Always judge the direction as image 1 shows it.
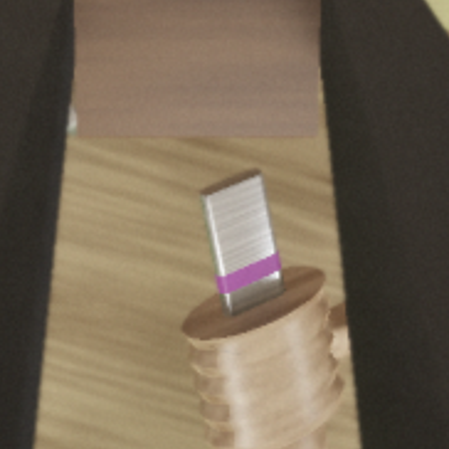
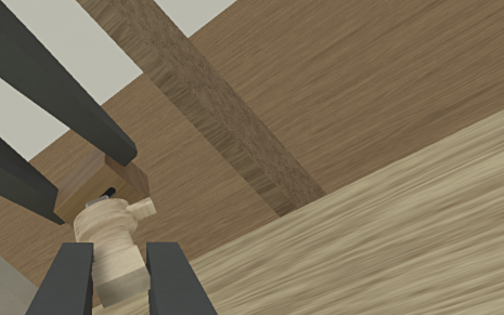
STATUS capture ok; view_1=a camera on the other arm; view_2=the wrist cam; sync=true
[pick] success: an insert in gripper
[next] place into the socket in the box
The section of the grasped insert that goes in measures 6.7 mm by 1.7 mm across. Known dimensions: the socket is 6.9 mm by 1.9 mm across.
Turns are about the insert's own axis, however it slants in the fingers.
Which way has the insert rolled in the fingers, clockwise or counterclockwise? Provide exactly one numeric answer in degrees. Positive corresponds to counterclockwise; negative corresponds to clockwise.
-21
